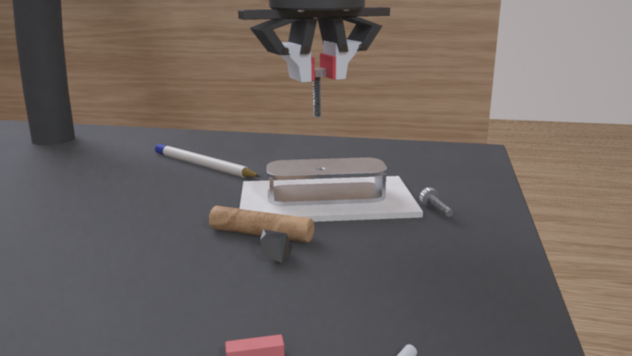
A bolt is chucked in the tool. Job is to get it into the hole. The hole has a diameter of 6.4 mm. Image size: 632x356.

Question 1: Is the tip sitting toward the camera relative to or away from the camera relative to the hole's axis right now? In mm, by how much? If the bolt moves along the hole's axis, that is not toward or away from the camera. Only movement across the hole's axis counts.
Can't tell exactly from this view: probably between 4.0 mm toward and 7.0 mm away. I'd look again from closer, or from another side.
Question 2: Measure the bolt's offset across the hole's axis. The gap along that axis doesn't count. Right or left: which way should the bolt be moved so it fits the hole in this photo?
right
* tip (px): (317, 116)
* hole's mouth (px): (319, 168)
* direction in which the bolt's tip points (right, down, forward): [0.02, 0.95, 0.32]
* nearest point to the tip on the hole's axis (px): (319, 117)
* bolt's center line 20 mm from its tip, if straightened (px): (317, 90)
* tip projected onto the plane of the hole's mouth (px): (317, 168)
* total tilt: 1°
